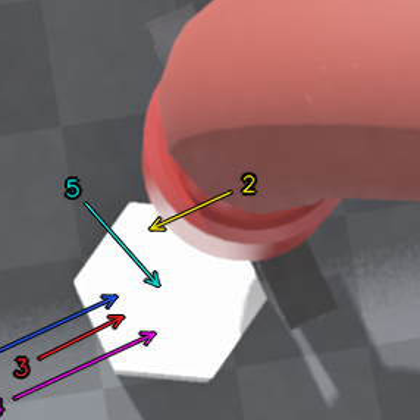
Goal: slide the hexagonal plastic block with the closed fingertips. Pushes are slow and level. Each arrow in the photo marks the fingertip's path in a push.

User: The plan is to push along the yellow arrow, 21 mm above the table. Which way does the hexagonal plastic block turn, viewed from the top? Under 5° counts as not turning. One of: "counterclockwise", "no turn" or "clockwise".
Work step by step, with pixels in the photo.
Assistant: The push goes from (230, 192) to (151, 228).
In the photo, it goes mostly left.
The center of mass is at (169, 294).
The push's line passes above the center of mass.
Pushing left, above the center of mass, turns it counterclockwise.
Answer: counterclockwise
